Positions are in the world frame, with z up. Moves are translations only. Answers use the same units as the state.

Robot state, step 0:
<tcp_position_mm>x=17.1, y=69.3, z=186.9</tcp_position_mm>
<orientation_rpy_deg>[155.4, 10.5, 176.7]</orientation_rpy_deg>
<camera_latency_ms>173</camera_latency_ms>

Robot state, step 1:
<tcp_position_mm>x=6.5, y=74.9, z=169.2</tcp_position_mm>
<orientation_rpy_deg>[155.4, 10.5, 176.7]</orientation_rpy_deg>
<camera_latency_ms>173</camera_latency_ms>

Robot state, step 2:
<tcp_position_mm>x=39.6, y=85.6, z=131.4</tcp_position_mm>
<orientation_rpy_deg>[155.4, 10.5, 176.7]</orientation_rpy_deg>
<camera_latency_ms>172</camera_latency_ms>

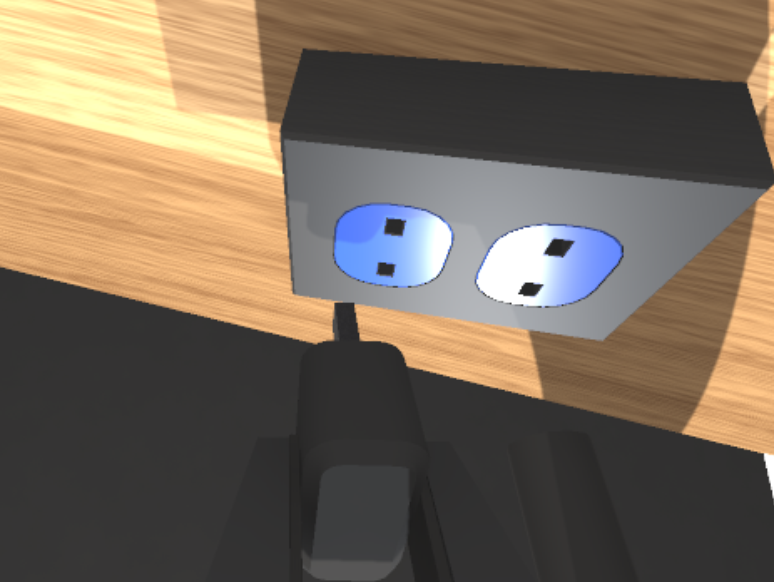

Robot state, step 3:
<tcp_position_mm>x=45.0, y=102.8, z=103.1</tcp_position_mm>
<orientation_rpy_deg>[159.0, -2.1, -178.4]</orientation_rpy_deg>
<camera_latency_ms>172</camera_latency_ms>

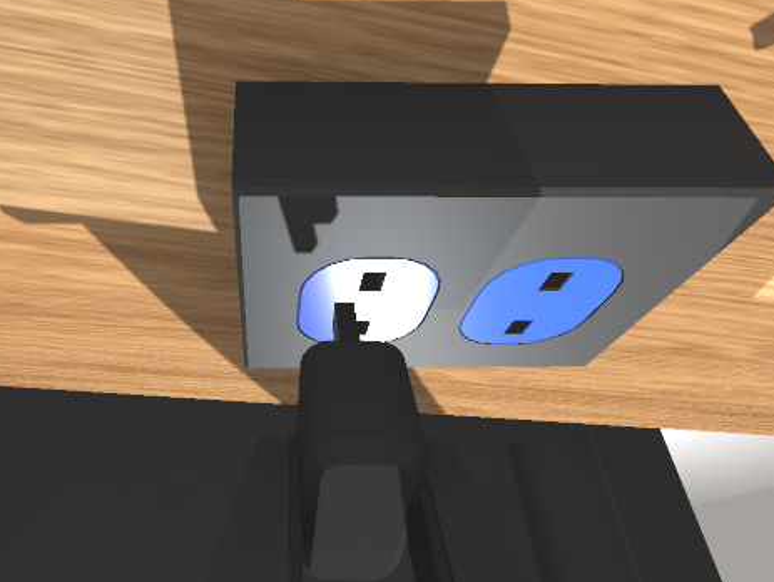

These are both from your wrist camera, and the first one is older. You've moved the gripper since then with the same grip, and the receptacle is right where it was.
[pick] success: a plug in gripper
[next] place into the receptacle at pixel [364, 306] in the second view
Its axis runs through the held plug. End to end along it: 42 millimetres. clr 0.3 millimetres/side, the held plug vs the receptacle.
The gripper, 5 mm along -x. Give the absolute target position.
x=40.0, y=102.8, z=103.1

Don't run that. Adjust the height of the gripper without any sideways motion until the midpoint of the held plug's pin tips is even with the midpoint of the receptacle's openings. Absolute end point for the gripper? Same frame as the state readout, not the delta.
x=45.0, y=102.8, z=87.6

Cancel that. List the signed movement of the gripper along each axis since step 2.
x=5.4, y=17.2, z=-28.3
